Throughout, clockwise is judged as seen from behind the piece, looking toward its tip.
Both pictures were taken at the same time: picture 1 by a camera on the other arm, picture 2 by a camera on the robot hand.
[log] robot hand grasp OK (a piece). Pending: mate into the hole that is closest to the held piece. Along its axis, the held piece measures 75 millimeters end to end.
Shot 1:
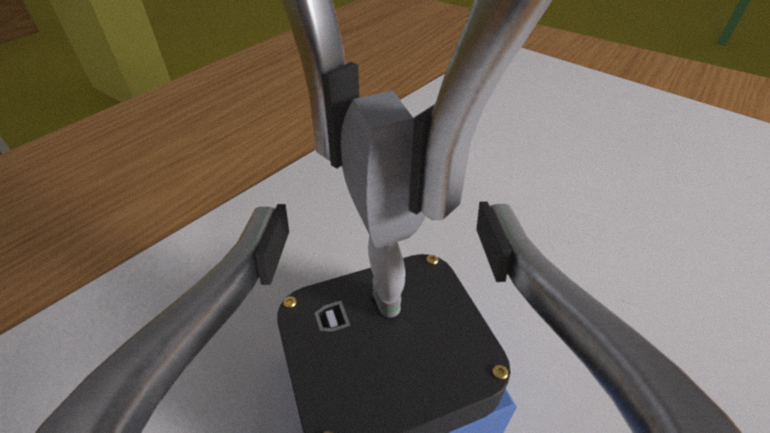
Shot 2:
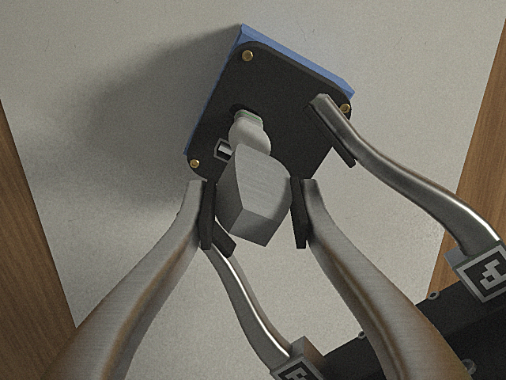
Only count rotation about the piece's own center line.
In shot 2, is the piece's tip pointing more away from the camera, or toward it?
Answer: Away
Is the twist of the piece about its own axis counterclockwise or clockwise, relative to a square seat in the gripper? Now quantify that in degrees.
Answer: Clockwise, 27.5°
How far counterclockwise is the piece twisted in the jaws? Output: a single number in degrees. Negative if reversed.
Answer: -27.5
